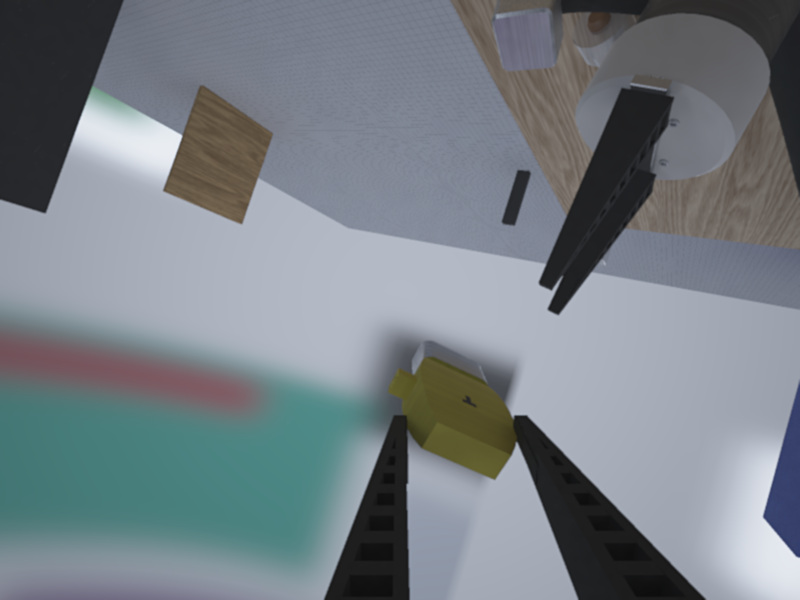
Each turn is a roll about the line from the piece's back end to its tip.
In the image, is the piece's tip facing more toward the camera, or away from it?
away
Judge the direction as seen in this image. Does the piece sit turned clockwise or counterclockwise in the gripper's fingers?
clockwise
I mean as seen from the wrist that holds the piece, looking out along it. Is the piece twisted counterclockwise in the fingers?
no
